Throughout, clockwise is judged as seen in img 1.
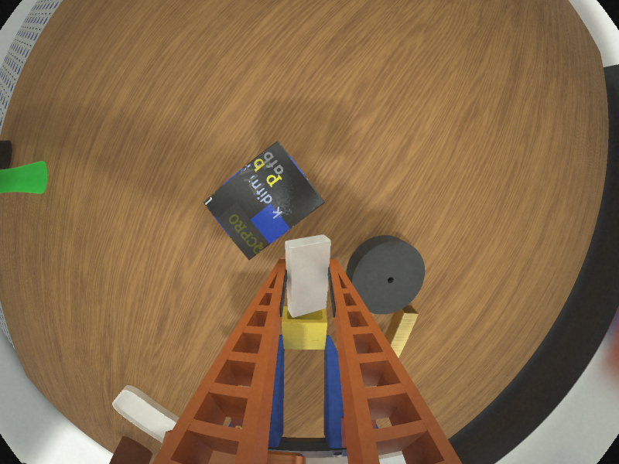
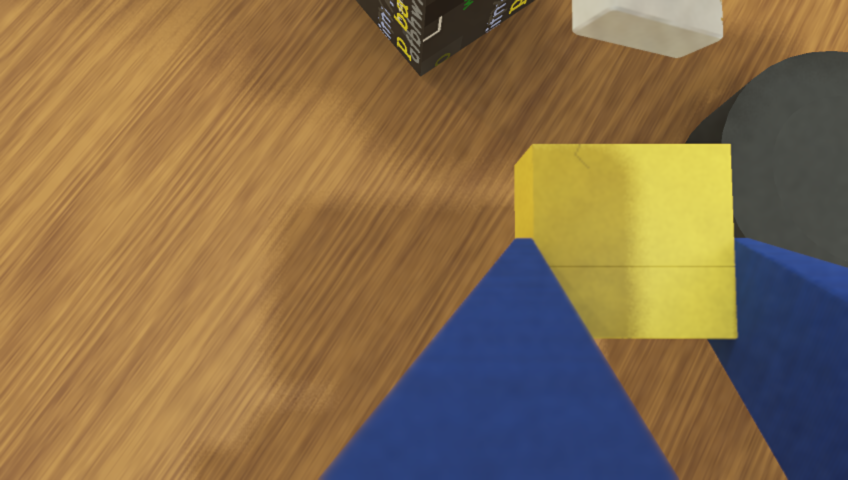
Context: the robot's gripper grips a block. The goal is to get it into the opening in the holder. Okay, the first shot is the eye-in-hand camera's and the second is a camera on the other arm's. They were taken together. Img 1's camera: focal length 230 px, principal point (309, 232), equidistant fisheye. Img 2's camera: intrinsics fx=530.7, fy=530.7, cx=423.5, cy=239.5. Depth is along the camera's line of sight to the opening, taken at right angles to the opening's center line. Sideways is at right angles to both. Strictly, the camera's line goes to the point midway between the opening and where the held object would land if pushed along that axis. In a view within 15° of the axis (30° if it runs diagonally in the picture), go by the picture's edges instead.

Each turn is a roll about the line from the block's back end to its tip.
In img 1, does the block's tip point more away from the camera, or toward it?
away
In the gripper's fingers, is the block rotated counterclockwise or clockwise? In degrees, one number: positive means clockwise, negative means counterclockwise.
-25
